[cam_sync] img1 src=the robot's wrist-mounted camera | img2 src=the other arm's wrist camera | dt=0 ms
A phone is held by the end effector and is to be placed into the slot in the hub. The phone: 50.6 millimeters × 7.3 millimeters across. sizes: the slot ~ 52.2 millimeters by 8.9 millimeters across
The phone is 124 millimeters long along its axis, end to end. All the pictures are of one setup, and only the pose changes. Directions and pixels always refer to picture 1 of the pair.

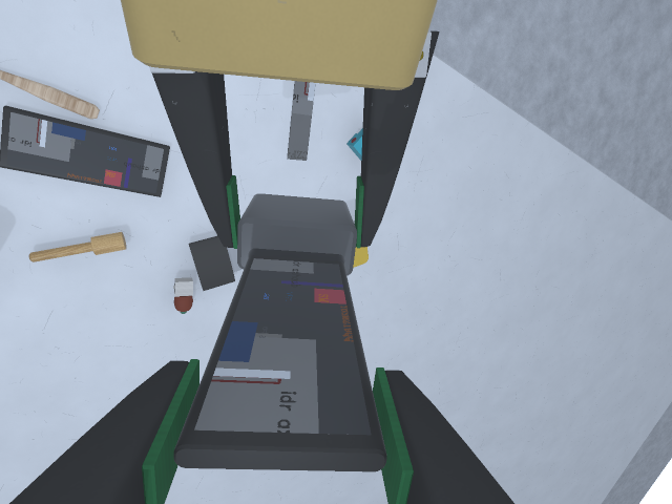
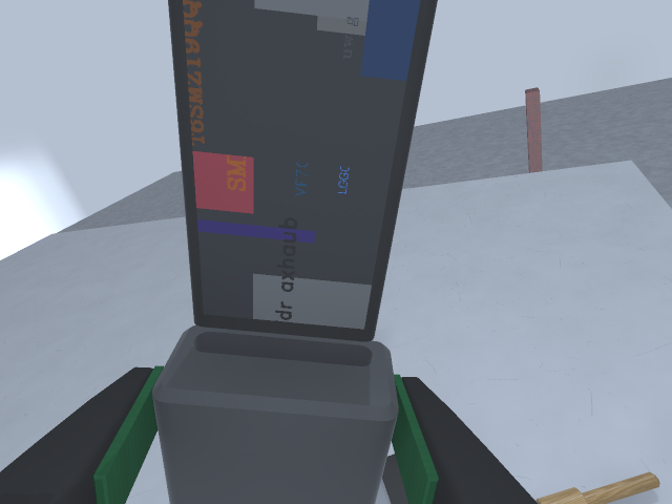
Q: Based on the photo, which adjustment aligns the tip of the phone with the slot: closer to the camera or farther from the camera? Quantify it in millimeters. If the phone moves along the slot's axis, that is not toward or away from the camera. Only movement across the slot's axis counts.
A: 0.0 mm
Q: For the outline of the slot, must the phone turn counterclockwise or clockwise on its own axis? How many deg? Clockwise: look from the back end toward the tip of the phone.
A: 0.0°
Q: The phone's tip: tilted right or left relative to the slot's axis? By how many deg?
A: 0.0°
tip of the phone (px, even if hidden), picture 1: [296, 264]
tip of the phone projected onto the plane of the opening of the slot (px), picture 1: [297, 258]

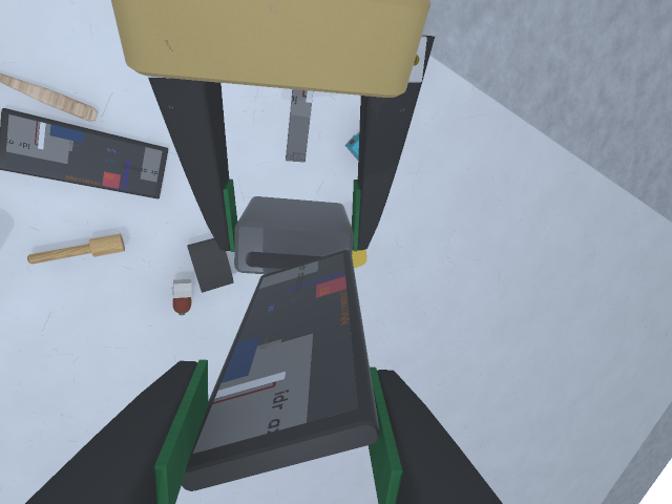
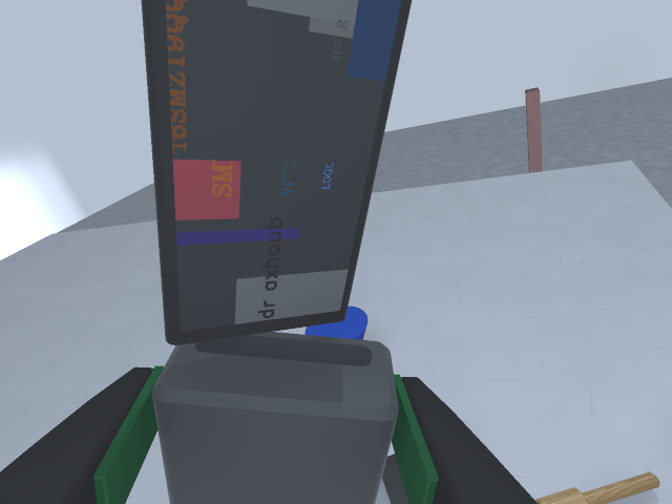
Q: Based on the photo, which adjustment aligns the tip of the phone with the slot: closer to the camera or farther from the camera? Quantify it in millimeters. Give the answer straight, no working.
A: 0.0 mm
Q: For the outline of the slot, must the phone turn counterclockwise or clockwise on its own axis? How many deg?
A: 23.4° clockwise
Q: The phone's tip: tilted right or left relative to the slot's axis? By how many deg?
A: 2.9° right
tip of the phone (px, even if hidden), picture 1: [305, 268]
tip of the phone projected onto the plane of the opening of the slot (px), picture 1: [305, 262]
